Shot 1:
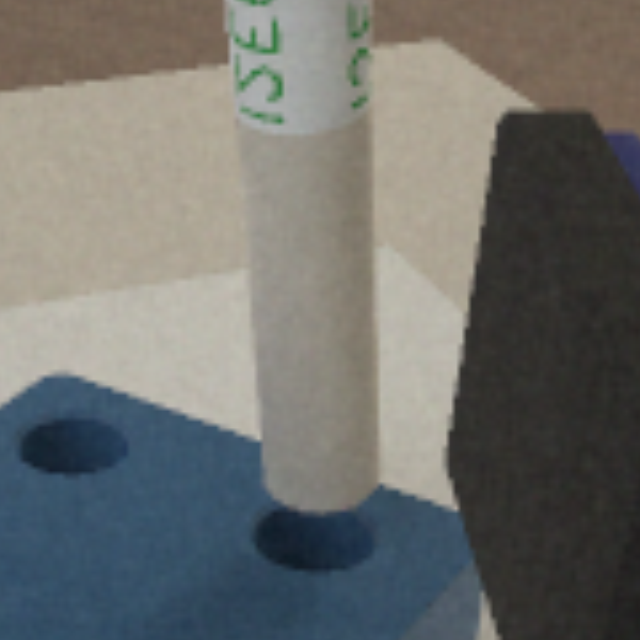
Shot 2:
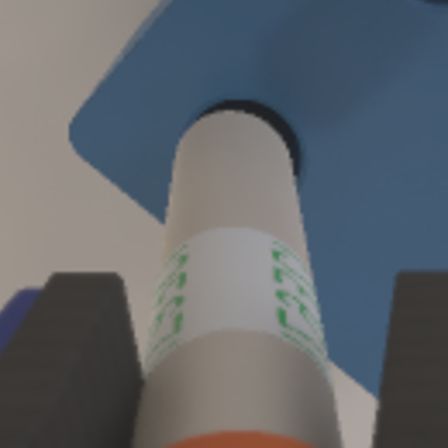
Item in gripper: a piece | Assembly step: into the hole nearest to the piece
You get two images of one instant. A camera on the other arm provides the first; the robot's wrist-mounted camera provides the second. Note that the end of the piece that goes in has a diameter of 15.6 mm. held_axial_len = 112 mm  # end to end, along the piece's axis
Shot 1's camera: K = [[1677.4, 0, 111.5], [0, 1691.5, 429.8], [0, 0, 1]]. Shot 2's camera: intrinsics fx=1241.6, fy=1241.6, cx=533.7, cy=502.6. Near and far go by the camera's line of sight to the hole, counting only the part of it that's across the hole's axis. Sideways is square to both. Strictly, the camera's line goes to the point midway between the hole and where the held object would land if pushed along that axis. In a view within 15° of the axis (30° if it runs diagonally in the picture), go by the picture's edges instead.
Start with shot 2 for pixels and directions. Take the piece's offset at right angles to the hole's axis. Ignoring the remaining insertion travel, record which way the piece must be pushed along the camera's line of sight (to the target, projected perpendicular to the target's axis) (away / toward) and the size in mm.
Away, 1.7 mm
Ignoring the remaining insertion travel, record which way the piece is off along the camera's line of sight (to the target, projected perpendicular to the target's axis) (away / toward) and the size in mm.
Toward, 1.7 mm
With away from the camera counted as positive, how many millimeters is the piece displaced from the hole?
-1.7 mm
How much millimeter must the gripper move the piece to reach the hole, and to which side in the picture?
0.9 mm to the right
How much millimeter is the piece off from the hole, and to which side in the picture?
0.9 mm to the left
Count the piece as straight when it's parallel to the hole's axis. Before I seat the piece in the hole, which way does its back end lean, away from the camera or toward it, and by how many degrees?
Toward the camera, by 7 degrees.
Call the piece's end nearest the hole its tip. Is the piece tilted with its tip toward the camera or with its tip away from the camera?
It's tilted 7° with its tip away from the camera.
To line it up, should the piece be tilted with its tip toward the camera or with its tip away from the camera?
Tilt it 7° with its tip toward the camera.
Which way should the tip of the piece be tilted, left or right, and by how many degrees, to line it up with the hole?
Right, 4 degrees
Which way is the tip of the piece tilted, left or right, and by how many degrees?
Left, 4 degrees
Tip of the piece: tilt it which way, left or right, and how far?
4° to the right
